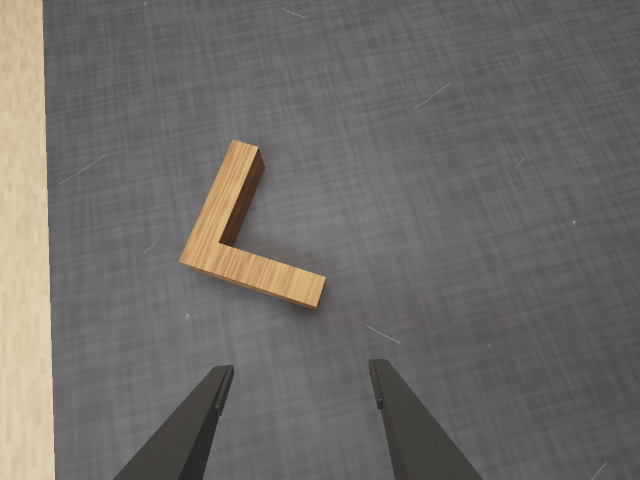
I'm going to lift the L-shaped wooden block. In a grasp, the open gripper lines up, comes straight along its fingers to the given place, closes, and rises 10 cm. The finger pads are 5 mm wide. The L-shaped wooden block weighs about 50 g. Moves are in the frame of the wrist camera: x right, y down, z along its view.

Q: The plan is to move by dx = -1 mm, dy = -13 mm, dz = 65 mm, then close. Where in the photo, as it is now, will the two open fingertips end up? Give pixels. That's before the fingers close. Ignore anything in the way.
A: (256, 310) and (351, 306)

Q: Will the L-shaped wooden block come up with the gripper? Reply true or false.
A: false
